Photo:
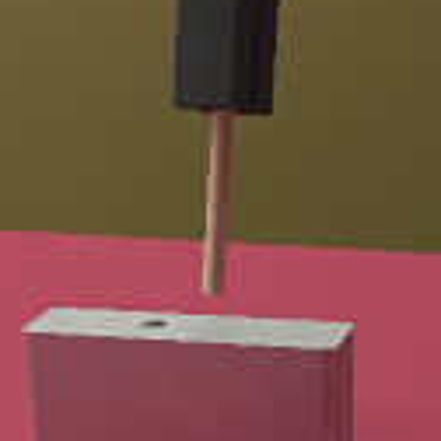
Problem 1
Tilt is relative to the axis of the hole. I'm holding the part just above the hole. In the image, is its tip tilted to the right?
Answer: No
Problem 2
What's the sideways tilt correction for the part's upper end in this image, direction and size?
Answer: Left, 6°
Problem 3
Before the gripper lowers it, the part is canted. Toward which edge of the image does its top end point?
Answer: Right
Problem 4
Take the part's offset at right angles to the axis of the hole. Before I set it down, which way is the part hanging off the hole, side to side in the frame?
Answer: Right
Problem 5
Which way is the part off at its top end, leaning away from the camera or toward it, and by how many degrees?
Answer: Away from the camera, 12°
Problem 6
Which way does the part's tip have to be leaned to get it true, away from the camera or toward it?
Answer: Away
